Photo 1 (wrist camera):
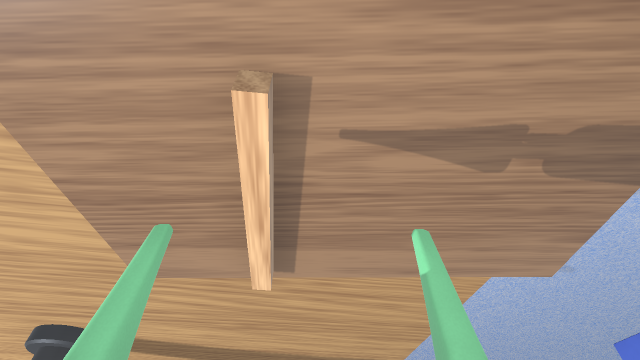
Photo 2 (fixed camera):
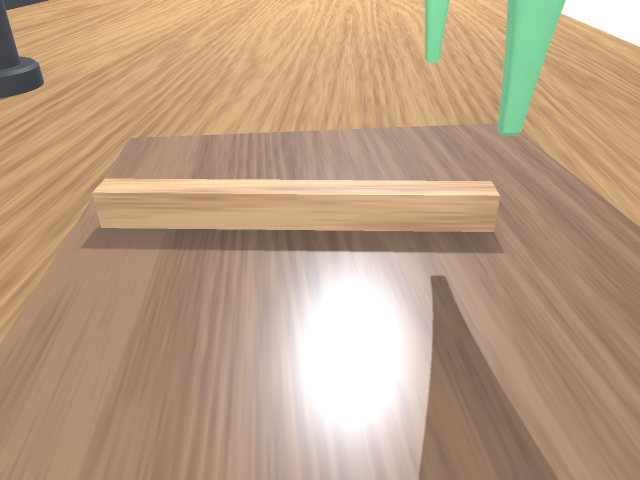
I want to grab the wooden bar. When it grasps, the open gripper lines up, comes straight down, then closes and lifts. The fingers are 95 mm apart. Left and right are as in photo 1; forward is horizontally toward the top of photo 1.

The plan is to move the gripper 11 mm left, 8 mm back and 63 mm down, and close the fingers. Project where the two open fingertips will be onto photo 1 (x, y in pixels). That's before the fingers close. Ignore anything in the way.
[195, 143] and [367, 146]

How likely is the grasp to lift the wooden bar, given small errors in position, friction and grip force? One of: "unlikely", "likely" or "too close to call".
likely
